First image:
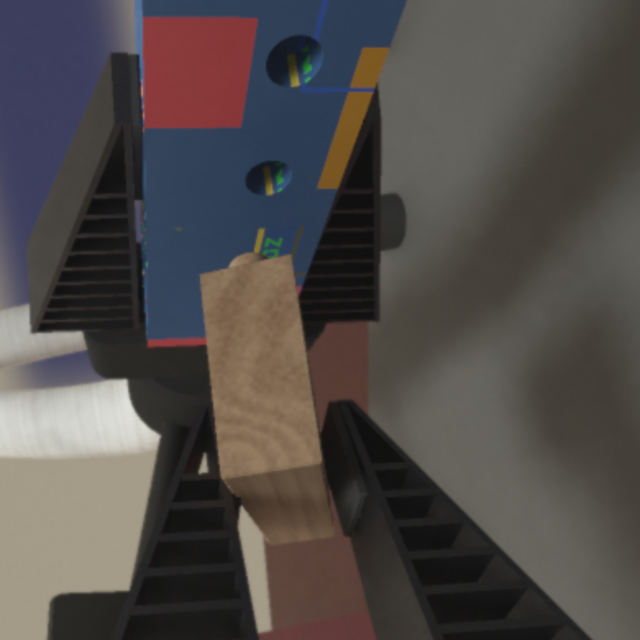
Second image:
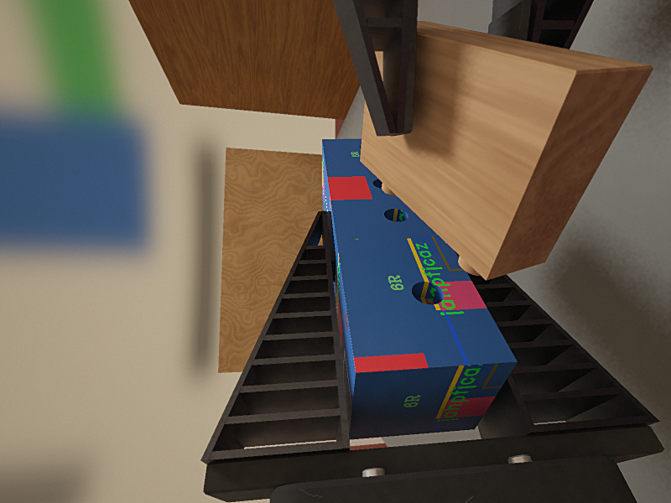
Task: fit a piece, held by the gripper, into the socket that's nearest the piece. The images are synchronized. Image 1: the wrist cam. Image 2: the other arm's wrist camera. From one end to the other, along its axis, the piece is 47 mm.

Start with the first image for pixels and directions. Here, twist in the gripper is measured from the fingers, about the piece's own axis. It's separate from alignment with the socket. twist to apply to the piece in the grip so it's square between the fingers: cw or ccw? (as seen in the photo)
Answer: cw
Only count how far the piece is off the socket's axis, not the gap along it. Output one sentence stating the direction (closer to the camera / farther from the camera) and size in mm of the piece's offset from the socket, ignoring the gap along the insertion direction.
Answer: The piece is 6.2 mm farther from the camera.
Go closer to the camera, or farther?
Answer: Closer.
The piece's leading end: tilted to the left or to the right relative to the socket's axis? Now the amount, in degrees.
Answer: 1° left
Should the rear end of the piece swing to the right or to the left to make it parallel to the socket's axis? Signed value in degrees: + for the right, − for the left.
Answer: -1
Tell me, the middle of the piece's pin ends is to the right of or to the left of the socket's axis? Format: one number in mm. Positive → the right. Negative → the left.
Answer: 0.5
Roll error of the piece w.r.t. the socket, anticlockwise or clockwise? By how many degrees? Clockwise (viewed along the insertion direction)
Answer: 17° anticlockwise
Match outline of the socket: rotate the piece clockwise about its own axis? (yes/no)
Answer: Yes
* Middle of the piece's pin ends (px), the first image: (263, 315)
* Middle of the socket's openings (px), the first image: (253, 245)
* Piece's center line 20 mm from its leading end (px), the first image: (274, 394)
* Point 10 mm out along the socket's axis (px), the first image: (257, 283)
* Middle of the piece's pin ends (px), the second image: (428, 222)
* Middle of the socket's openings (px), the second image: (409, 248)
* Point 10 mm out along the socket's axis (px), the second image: (414, 224)
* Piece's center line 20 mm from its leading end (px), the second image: (444, 159)
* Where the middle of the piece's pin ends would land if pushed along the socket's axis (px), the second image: (419, 259)
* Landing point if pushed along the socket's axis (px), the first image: (257, 261)
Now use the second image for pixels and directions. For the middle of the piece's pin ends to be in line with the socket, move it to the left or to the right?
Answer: Left
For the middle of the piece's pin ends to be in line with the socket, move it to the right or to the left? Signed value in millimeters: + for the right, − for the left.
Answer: -4.0
